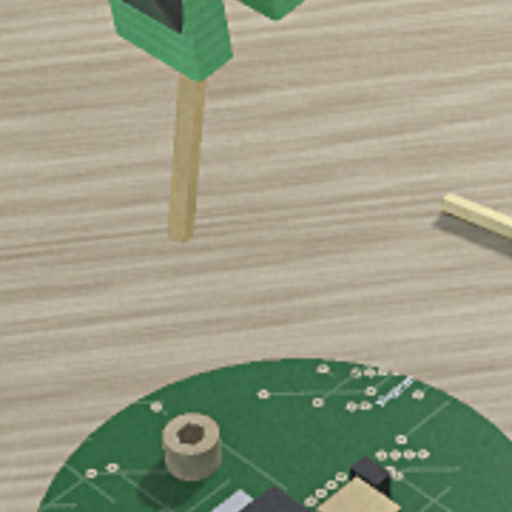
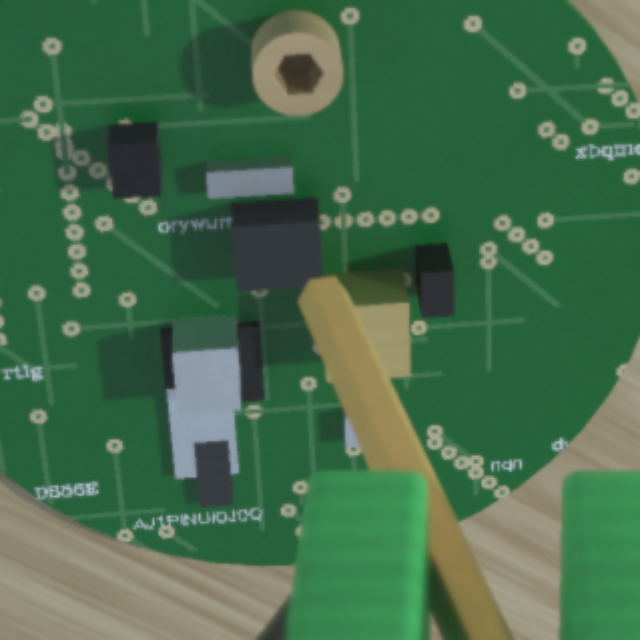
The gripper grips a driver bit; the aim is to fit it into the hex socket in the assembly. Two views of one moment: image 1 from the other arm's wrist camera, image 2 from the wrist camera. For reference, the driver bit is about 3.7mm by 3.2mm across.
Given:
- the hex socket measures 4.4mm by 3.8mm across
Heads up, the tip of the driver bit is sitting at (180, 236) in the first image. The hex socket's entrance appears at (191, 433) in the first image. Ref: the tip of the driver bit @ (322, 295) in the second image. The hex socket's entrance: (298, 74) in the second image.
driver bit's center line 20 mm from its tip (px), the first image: (190, 108)
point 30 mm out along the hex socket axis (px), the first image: (180, 279)
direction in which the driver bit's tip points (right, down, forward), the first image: [-0.09, 0.86, 0.51]
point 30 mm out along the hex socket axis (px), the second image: (315, 235)
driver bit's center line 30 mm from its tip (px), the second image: (437, 549)
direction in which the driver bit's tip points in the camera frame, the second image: [-0.30, -0.43, 0.85]
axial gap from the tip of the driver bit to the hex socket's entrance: 38.0 mm
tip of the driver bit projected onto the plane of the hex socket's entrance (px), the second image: (298, 79)
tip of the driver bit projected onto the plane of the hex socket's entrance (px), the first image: (193, 435)
